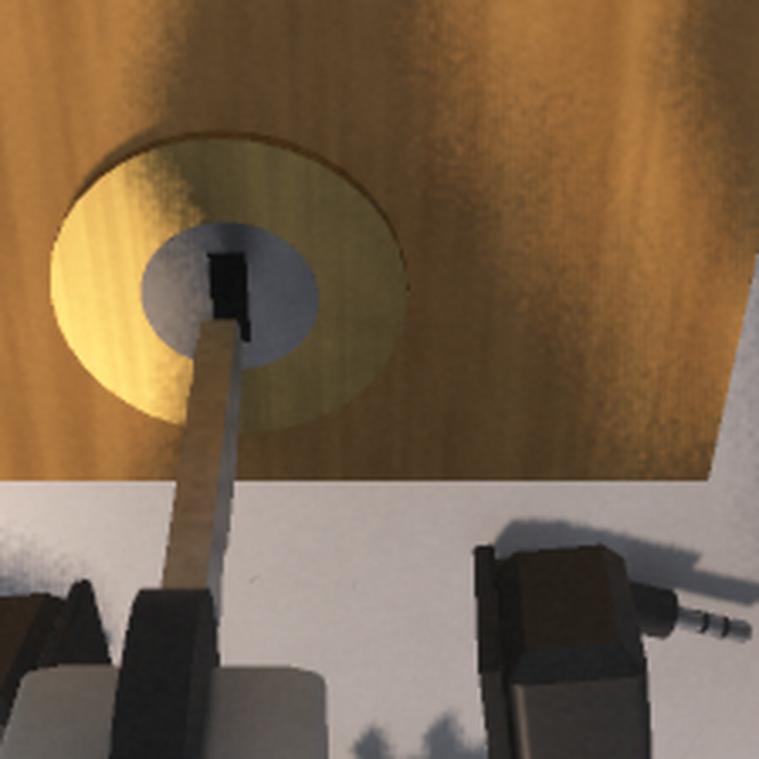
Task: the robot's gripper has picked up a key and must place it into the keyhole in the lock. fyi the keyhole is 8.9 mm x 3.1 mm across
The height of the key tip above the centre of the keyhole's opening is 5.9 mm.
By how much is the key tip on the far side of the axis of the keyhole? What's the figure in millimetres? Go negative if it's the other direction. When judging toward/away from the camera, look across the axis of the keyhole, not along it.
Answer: 0
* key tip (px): (224, 341)
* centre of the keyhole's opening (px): (229, 298)
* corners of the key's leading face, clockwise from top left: (206, 328), (240, 328), (242, 354), (208, 354)
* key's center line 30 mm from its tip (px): (188, 636)
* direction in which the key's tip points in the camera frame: [0.00, -0.63, 0.78]
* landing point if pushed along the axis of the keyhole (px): (229, 298)
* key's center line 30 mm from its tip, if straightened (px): (188, 636)
